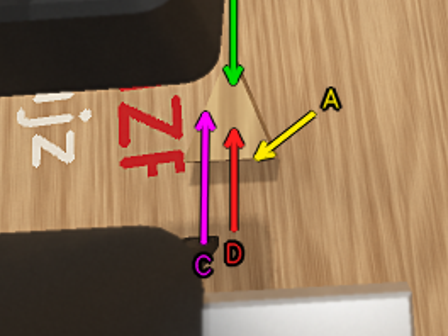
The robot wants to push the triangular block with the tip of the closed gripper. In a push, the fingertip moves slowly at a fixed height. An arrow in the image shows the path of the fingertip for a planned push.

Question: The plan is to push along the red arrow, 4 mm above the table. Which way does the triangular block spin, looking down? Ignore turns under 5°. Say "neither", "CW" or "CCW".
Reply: neither
